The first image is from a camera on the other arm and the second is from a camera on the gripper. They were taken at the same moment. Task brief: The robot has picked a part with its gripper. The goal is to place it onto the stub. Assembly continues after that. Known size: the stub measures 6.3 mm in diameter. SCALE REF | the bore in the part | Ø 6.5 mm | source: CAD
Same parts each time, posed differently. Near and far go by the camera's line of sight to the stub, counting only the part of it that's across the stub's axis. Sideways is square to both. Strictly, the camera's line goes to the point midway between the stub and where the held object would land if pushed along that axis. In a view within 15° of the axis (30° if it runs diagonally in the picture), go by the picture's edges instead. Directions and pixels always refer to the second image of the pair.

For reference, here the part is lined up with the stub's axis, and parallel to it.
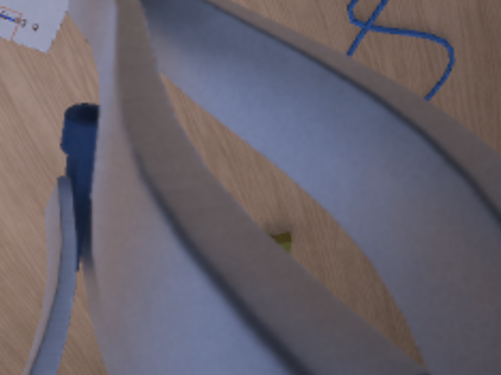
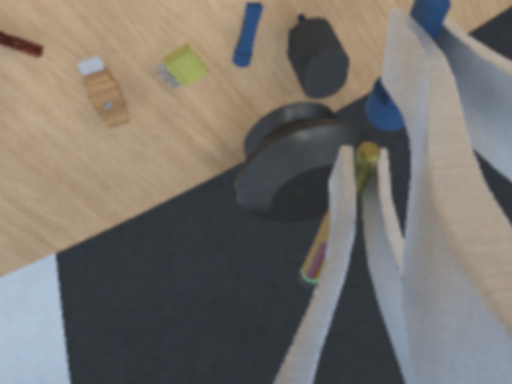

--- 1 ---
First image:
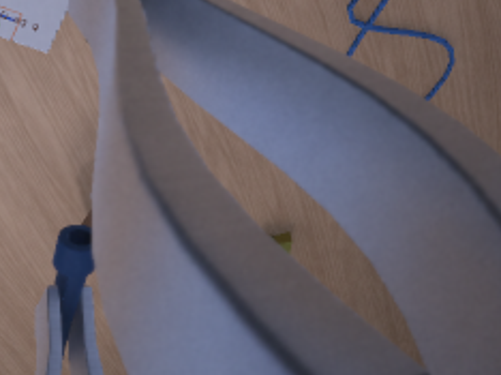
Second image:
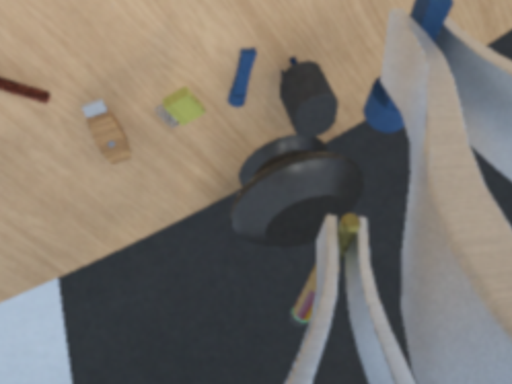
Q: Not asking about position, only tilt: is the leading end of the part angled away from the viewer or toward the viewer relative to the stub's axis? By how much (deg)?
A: 2° toward

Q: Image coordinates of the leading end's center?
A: x=384, y=114

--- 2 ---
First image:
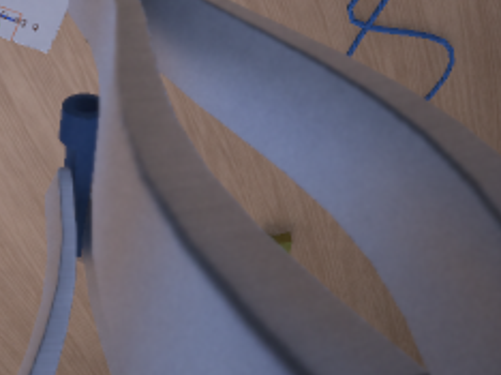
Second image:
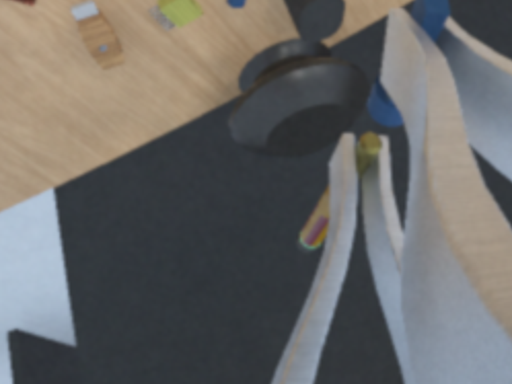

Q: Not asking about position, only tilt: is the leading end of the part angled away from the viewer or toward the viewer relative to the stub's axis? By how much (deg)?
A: 2° toward

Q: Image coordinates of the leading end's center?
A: x=389, y=107

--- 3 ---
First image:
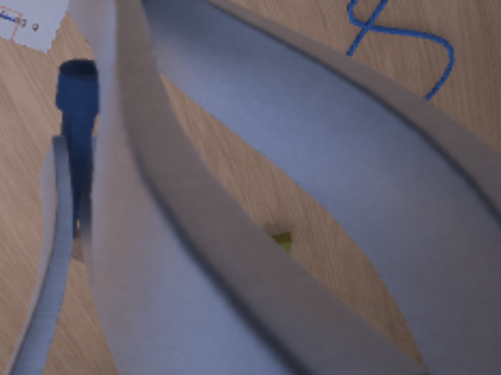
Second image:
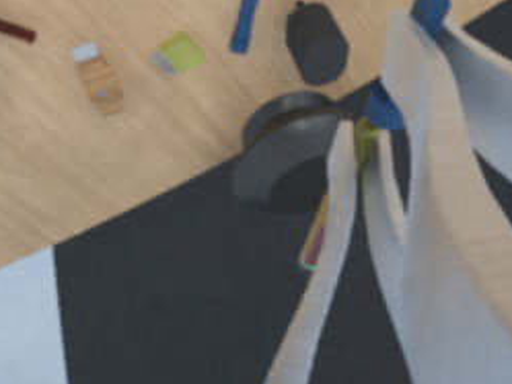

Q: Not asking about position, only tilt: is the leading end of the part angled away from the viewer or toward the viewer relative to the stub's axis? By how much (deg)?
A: 0°

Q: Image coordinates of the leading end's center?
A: x=386, y=112
